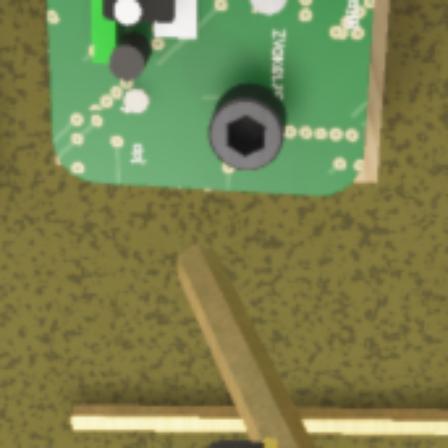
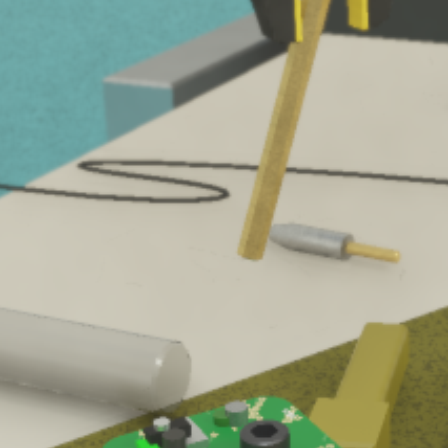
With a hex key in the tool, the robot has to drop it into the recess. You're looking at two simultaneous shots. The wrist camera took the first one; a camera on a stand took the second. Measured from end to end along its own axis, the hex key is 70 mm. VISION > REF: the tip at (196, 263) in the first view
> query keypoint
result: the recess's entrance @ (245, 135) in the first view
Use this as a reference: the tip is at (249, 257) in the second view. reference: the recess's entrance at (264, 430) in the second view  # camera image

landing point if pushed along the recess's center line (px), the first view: (230, 146)
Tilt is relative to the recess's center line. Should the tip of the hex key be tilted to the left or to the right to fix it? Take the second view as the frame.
The tip should be tilted to the right.
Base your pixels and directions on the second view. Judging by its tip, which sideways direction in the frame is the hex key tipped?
Left
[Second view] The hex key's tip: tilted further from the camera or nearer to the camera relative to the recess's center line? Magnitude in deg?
7° nearer
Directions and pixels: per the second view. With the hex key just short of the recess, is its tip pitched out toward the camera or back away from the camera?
Out toward the camera
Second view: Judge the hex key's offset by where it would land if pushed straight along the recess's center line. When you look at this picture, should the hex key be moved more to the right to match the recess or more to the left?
right
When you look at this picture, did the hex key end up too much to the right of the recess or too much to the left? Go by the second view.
left
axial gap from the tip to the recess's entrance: 36.7 mm
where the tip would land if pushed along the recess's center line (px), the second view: (259, 437)
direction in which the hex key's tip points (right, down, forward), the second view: [-0.24, 0.95, 0.20]
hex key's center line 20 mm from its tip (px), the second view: (276, 151)
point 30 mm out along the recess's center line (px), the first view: (221, 226)
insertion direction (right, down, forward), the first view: [0.06, -0.47, 0.88]
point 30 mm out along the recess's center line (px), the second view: (256, 285)
